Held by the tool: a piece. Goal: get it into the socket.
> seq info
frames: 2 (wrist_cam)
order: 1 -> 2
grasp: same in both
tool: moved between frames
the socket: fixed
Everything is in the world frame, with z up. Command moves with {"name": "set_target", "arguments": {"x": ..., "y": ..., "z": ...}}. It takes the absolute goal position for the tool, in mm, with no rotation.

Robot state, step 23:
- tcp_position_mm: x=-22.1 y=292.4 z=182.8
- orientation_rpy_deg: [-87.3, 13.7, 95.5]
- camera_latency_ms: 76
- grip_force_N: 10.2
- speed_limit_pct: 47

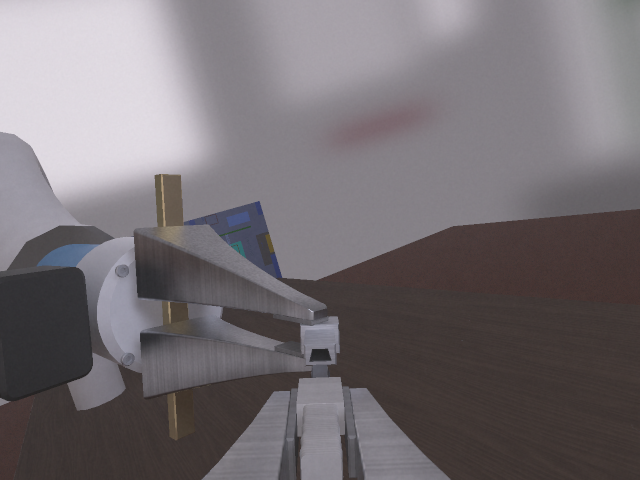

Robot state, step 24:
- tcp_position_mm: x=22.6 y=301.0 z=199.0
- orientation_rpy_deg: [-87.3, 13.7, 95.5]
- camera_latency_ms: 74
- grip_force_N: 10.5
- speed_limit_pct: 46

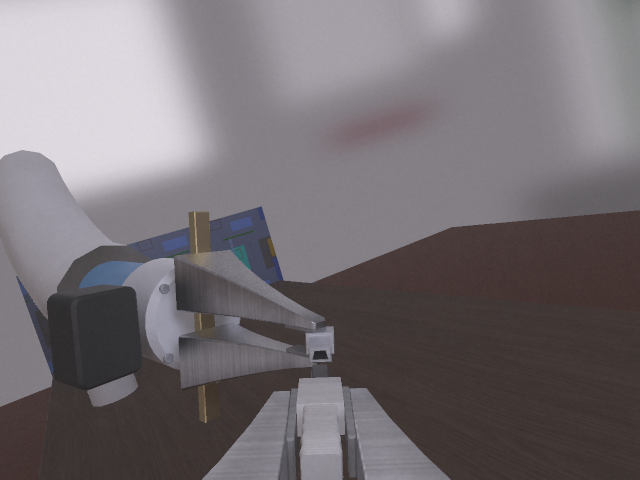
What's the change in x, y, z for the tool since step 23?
x=44.7 y=8.6 z=16.2
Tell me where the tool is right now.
x=22.6 y=301.0 z=199.0
